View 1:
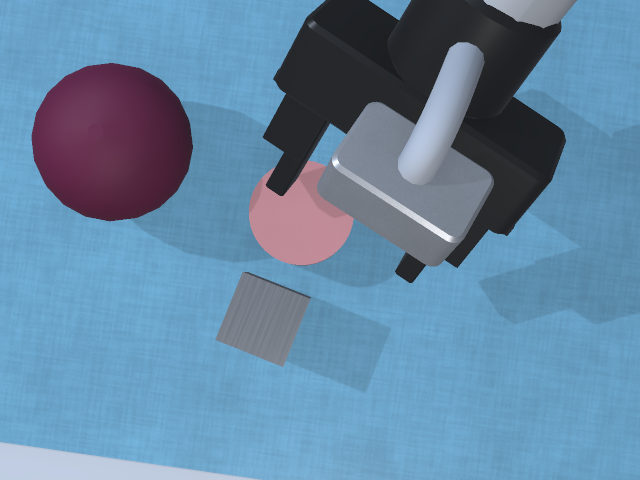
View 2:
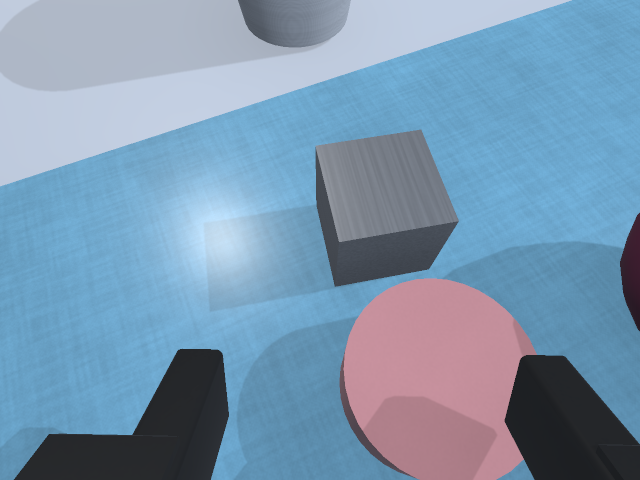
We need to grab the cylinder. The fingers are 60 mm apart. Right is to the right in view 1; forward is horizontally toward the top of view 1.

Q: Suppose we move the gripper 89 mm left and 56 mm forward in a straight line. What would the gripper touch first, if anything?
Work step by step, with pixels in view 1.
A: Path of the gripper's tip: (344, 225) to (147, 103)
Height above the table: 38 mm to 38 mm
After 43 mm, a finger hits the ball at (184, 133).
Answer: The ball
